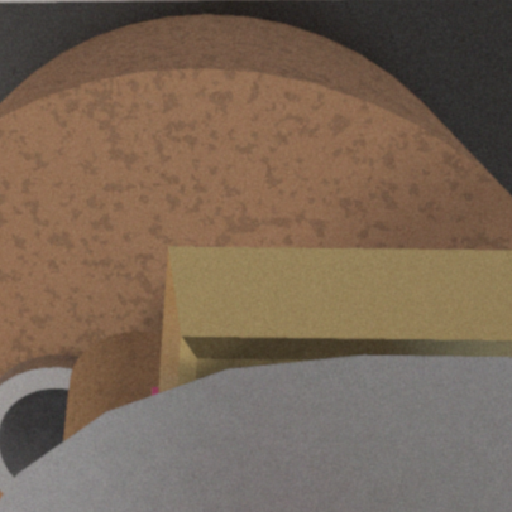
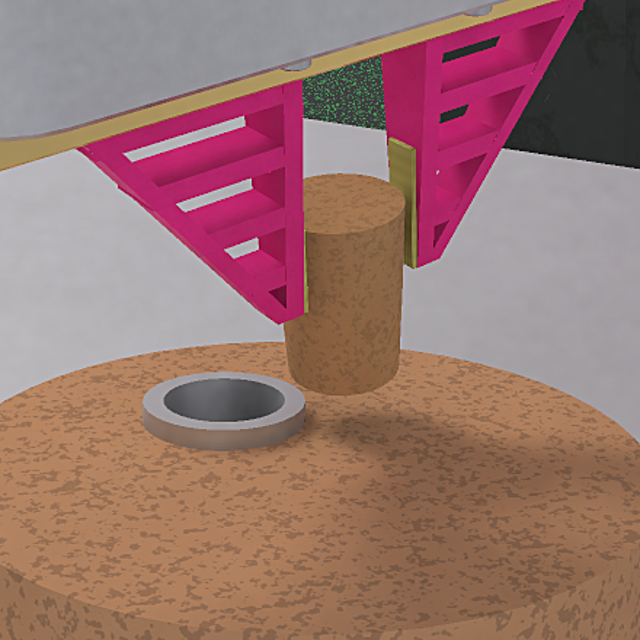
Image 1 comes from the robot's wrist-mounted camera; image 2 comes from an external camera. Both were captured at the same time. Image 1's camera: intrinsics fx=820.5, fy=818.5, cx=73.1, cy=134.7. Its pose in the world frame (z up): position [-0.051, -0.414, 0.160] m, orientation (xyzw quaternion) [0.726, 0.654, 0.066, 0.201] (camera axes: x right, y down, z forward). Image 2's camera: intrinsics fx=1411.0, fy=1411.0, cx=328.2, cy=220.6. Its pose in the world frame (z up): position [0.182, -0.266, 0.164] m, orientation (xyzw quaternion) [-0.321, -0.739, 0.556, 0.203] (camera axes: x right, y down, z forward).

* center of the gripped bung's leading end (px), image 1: (138, 384)
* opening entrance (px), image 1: (64, 447)
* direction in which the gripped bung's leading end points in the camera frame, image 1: [0.02, -0.46, 0.89]
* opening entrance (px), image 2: (224, 399)
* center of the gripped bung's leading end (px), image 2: (343, 364)
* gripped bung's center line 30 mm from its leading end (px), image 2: (337, 211)
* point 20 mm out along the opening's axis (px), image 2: (225, 289)
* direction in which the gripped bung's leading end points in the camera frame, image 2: [0.04, 0.89, 0.46]
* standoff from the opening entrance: 7 mm
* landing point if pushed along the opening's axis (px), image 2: (342, 400)
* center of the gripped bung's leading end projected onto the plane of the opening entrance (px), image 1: (142, 359)
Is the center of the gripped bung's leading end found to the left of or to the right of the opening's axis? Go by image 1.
right
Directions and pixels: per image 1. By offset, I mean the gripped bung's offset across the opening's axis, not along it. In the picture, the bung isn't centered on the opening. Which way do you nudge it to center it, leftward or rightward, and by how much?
Leftward, 9 mm
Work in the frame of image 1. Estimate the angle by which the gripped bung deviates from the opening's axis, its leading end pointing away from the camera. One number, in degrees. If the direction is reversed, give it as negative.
-9
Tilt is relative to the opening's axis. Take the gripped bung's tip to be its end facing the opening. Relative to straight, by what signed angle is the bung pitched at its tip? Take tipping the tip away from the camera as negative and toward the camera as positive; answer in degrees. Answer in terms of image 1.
+9°
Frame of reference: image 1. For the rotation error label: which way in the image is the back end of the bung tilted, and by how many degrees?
Right, 11°
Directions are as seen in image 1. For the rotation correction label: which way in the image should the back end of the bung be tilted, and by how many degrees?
Left, 11°
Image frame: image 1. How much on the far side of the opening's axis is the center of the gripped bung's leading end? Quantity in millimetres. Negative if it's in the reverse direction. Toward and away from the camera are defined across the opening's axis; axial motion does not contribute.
-19
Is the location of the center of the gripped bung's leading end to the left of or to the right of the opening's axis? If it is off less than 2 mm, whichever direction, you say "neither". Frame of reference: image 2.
right
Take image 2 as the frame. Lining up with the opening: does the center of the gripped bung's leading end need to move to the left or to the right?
left
